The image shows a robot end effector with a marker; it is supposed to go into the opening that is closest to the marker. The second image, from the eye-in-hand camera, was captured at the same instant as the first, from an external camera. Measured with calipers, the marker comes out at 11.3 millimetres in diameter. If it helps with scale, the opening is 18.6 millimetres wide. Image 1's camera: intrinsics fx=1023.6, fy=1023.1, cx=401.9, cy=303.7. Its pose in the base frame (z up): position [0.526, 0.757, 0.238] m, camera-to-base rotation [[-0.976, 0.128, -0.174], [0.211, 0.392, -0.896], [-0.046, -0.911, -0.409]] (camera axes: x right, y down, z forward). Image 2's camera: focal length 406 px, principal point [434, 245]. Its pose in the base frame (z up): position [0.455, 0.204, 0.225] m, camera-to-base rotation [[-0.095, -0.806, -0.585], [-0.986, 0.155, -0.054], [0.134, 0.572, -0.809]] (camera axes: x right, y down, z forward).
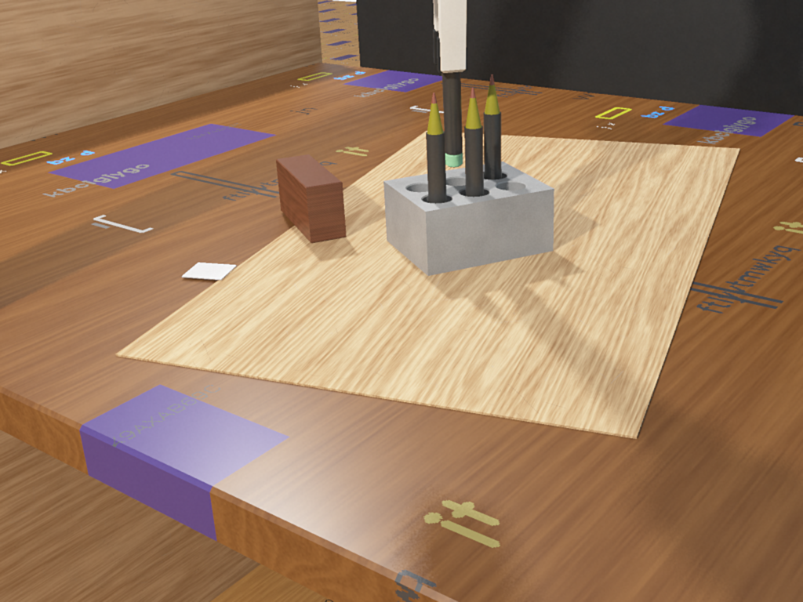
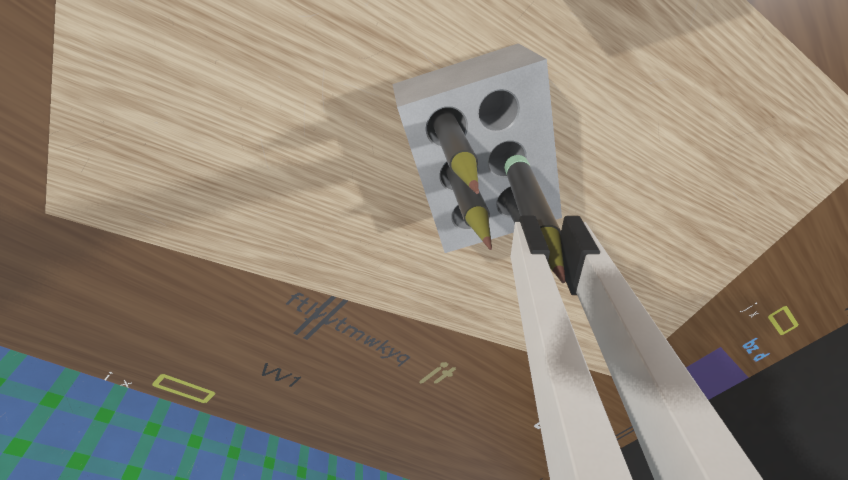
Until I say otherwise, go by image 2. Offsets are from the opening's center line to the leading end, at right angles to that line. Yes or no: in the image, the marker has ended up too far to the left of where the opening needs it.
No
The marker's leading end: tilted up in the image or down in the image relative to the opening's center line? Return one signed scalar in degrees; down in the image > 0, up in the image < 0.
+1.7
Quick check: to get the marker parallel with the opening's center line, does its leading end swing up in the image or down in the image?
Up
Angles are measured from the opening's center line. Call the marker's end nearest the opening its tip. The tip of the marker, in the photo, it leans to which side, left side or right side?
right
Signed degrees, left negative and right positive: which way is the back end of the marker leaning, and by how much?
-8.3°
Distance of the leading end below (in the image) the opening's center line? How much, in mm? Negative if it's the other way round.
-1.6
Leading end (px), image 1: [454, 164]
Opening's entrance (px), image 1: [457, 181]
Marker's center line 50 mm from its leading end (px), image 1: [451, 89]
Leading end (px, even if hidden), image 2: [516, 165]
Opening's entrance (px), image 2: [507, 159]
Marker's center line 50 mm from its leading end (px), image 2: [537, 217]
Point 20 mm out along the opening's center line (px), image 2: [519, 177]
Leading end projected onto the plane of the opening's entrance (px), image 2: [509, 156]
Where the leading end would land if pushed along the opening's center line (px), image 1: [454, 180]
